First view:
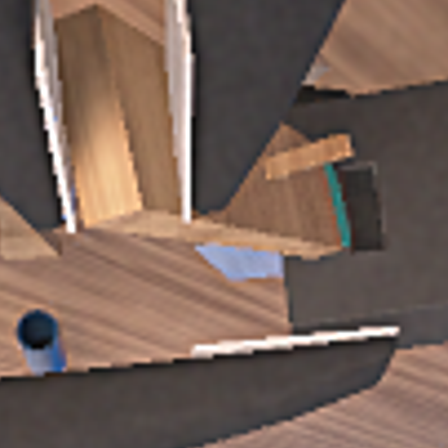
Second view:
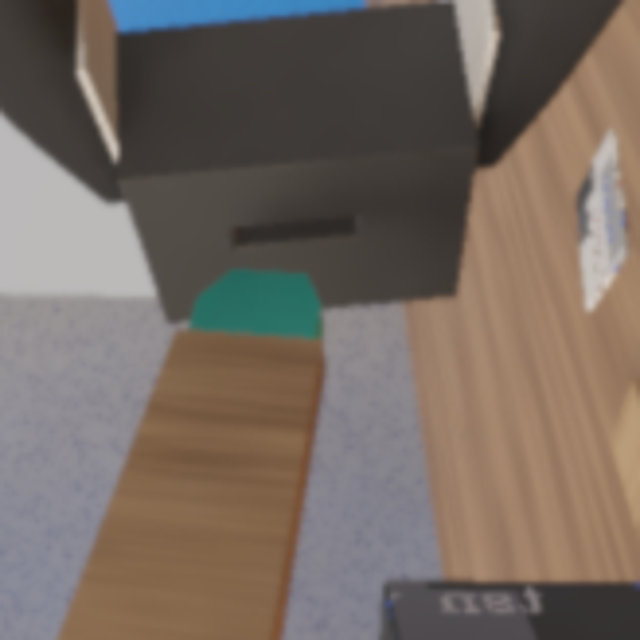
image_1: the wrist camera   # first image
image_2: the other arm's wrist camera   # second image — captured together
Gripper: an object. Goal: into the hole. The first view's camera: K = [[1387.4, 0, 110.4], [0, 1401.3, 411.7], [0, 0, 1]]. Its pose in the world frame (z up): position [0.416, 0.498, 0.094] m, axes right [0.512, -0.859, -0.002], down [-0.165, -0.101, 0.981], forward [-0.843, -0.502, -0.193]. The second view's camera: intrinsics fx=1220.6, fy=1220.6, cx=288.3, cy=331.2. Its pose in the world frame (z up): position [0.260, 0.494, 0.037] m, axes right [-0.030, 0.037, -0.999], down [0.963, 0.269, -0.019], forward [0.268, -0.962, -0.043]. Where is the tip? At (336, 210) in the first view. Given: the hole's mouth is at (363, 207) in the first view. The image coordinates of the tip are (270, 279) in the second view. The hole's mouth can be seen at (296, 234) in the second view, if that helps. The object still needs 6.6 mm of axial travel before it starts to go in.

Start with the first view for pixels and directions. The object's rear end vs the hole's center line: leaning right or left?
left
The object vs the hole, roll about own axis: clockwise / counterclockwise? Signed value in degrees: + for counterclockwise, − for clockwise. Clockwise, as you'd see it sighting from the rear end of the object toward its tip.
3
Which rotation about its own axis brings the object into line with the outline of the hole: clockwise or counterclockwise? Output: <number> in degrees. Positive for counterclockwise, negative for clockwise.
-3
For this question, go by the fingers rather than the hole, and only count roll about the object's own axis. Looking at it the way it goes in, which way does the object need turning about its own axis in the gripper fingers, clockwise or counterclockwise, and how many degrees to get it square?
7° clockwise
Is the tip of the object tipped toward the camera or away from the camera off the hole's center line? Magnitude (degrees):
16 deg away
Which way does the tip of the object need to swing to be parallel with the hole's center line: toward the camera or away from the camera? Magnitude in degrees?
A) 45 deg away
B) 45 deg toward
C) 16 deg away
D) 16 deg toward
D
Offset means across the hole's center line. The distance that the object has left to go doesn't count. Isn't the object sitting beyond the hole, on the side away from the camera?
No
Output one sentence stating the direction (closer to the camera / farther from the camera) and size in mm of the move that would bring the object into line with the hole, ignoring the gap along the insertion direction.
Move it 2.9 mm farther from the camera.
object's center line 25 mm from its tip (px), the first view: (273, 185)
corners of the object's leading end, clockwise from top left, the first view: (323, 187), (338, 182), (349, 234), (334, 238)
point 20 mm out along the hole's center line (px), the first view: (361, 139)
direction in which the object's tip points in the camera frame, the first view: [0.43, -0.02, 0.90]
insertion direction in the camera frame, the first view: [0.18, 0.26, 0.95]
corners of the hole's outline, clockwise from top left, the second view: (233, 229), (356, 218), (357, 238), (237, 250)
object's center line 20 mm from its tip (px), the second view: (221, 457)
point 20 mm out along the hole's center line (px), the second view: (313, 431)
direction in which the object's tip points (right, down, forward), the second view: [0.18, -0.73, 0.65]
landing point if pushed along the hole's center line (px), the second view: (265, 216)
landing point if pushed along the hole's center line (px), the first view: (337, 230)
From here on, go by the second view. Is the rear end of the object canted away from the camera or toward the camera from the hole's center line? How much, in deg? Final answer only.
17 deg toward
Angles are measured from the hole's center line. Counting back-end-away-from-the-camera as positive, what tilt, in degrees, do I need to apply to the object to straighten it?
17 degrees
